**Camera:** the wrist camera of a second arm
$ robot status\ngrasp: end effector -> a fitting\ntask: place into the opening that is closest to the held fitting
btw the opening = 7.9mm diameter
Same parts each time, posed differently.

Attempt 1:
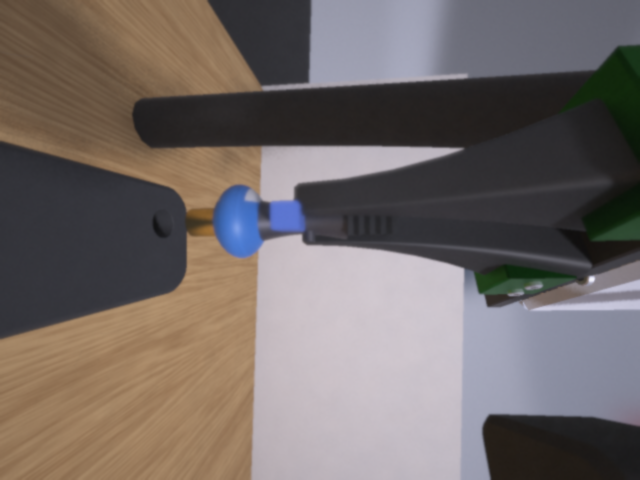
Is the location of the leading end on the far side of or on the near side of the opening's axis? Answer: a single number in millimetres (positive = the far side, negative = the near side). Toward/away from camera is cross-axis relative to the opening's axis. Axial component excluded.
-5.4
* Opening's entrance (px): (163, 223)

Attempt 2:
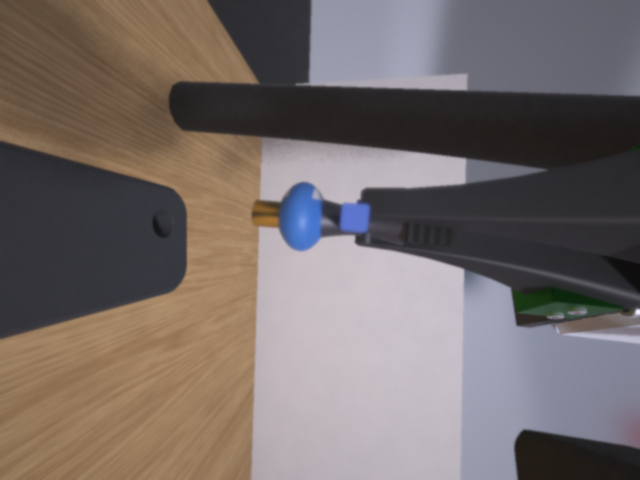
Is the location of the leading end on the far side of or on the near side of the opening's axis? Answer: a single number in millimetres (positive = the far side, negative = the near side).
1.2
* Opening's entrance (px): (163, 223)

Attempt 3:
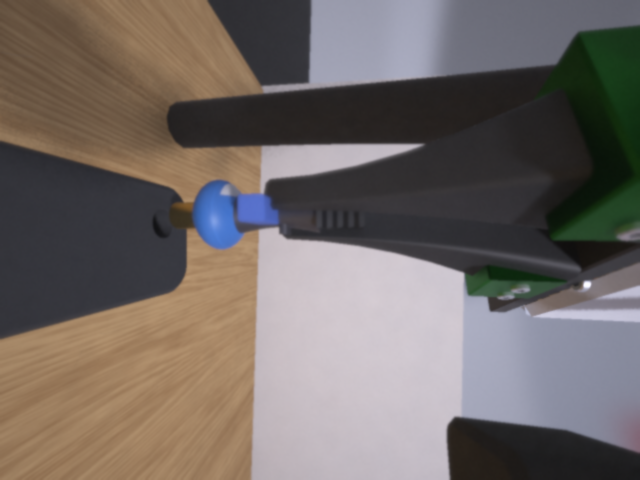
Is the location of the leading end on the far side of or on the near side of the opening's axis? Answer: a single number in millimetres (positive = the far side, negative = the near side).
-1.7
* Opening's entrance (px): (163, 223)

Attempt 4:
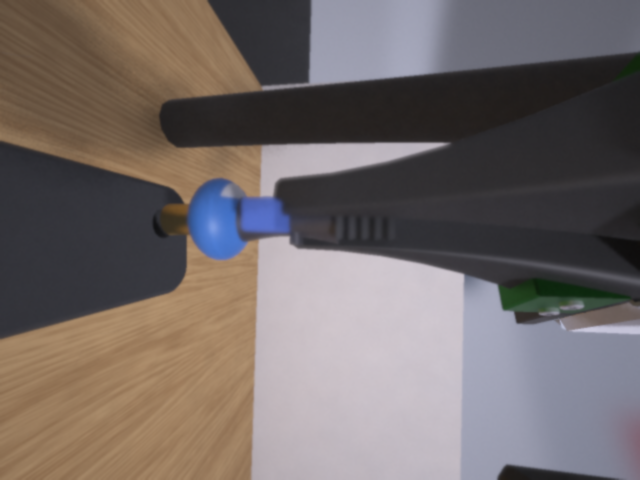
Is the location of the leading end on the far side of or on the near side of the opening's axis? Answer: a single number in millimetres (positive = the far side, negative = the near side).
-11.6
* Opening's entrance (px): (163, 223)

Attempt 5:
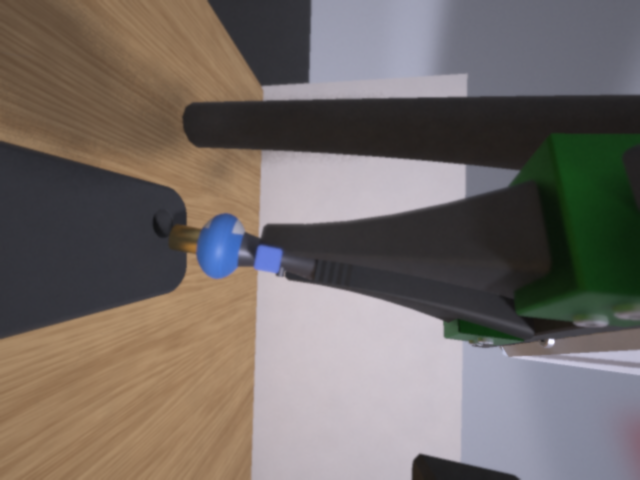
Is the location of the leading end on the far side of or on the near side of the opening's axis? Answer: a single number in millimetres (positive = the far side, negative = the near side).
-2.2
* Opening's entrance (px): (163, 223)

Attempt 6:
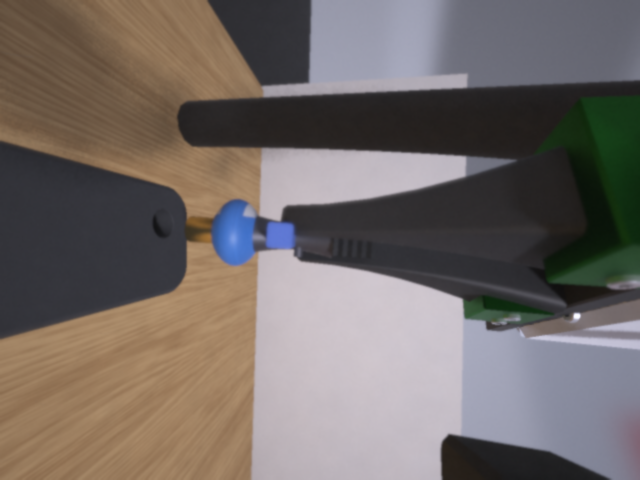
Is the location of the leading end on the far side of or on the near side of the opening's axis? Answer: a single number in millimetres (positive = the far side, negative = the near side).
-0.6
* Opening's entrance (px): (163, 223)

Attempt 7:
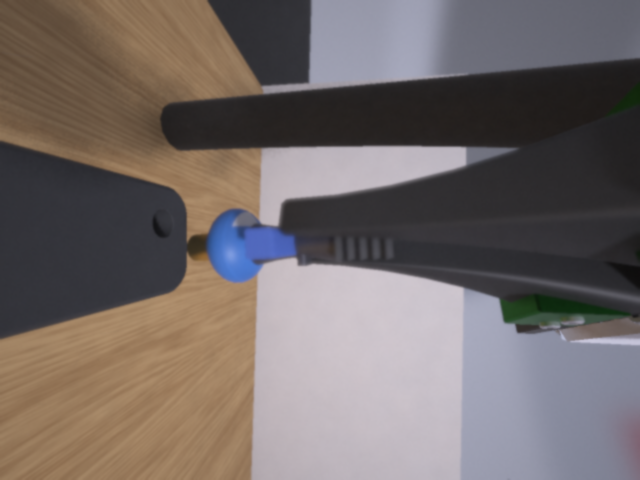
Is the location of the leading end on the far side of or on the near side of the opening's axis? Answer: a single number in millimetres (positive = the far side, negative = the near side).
-3.5
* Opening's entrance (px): (163, 223)

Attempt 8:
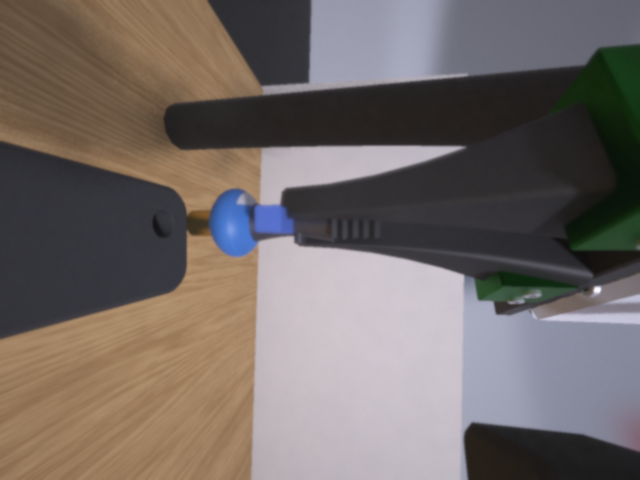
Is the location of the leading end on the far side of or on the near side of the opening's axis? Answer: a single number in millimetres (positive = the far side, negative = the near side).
0.0
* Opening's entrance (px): (163, 223)
